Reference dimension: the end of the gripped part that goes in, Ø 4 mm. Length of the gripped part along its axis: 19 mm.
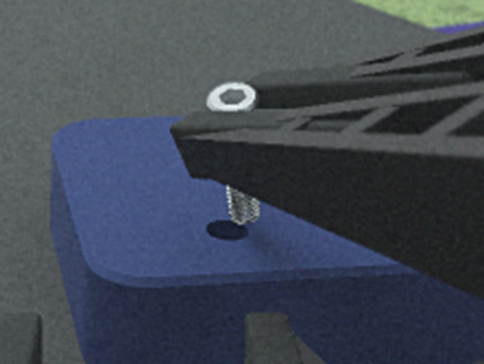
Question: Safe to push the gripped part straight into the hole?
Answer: Not yet. Tilt the gripped part's tail end 8° right and 15° away from the camera, pivoting on its tip. Shift the gripped part 2 mm left and 1 mm toward the camera. Then slide it straight in.
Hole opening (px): (227, 230)
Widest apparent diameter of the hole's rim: 43 px
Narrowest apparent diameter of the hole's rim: 21 px
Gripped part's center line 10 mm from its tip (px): (238, 154)
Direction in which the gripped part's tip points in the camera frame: [0.13, 0.79, 0.60]
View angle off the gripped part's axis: 48°
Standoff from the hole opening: 2 mm
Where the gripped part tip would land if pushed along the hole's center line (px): (243, 226)
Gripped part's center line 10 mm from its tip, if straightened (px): (251, 144)
